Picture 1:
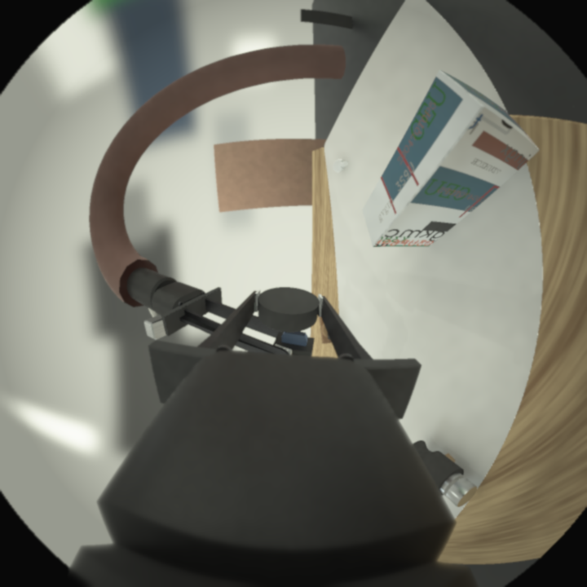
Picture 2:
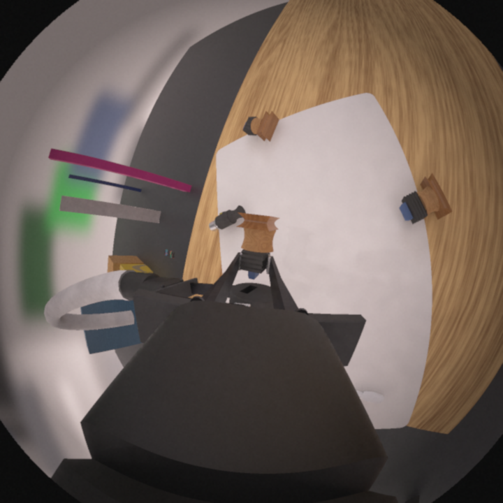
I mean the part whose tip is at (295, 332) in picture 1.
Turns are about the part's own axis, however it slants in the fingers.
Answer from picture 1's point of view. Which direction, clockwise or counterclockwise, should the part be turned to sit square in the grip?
clockwise

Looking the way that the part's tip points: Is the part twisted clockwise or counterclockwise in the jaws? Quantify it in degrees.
clockwise, 15 degrees

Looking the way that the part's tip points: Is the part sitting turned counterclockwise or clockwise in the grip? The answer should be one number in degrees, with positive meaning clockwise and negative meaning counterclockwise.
+15

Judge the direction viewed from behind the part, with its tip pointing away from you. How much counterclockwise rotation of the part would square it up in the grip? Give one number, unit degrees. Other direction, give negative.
+15
